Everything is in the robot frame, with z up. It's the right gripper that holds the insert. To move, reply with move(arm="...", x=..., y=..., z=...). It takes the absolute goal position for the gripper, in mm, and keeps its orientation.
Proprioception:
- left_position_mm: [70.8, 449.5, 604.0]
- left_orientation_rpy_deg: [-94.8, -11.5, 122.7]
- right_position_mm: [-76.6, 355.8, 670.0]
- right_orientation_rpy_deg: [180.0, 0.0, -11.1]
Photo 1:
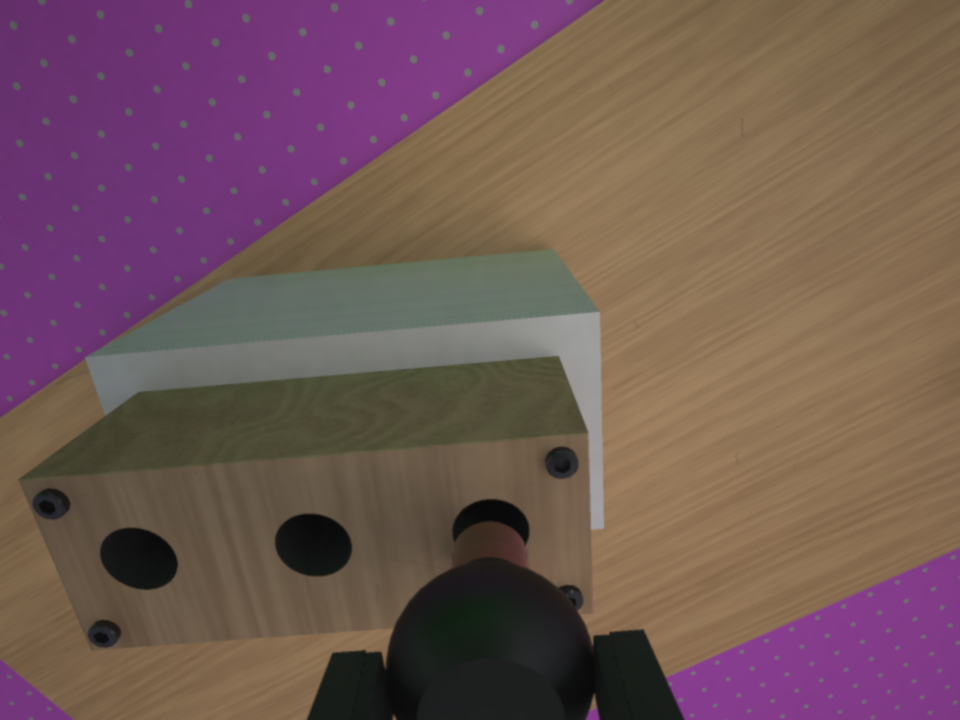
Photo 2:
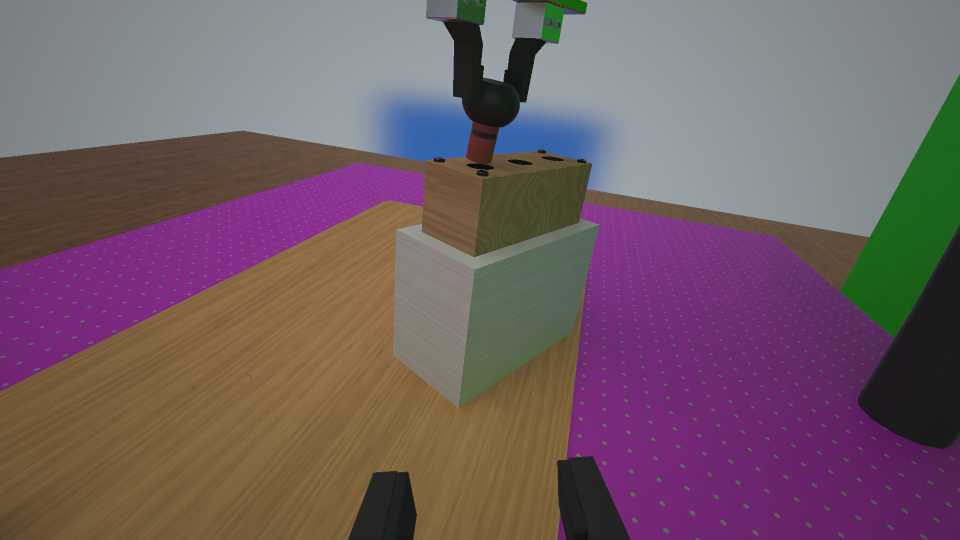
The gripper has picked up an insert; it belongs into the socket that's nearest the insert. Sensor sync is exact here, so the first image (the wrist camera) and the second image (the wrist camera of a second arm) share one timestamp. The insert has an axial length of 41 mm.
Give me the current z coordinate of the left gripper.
604.0 mm

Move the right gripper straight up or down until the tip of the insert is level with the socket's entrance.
move(arm="right", x=-76.6, y=355.8, z=666.6)
